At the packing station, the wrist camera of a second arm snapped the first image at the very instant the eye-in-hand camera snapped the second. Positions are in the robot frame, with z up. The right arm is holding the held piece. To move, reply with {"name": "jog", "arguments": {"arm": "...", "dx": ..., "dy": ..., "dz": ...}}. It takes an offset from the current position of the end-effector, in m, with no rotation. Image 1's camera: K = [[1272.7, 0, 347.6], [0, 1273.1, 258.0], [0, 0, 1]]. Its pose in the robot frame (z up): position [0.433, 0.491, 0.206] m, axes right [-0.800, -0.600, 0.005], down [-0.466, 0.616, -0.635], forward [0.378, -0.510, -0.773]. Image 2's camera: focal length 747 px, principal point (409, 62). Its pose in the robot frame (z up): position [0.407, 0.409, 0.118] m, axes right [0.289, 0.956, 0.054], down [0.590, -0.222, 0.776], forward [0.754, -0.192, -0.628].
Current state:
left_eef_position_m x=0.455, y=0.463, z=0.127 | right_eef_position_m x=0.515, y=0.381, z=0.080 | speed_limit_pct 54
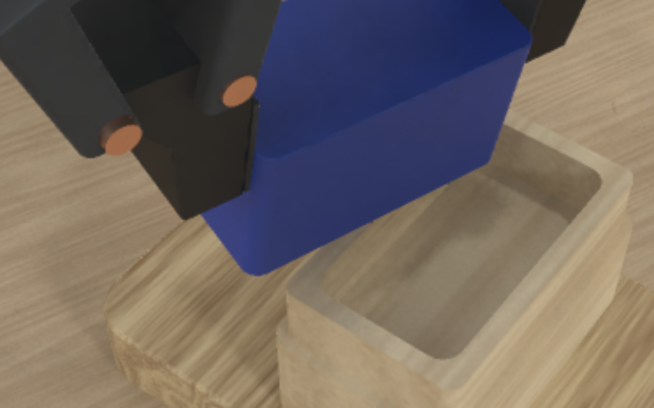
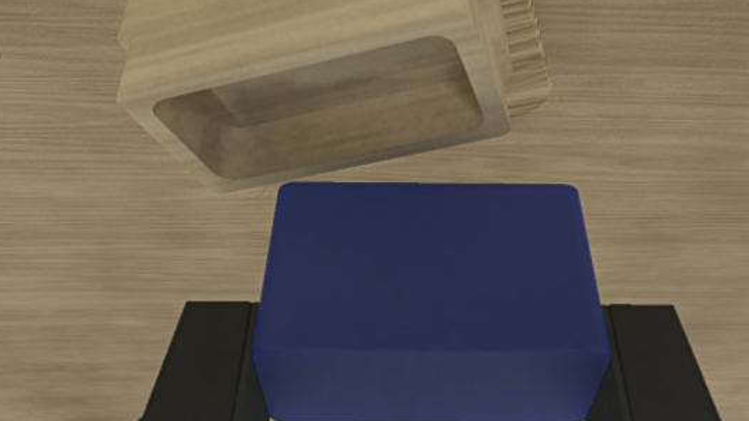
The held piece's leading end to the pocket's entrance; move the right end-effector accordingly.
{"name": "jog", "arguments": {"arm": "right", "dx": -0.018, "dy": -0.011, "dz": -0.013}}

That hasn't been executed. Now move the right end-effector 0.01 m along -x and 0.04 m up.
{"name": "jog", "arguments": {"arm": "right", "dx": -0.010, "dy": 0.000, "dz": 0.040}}
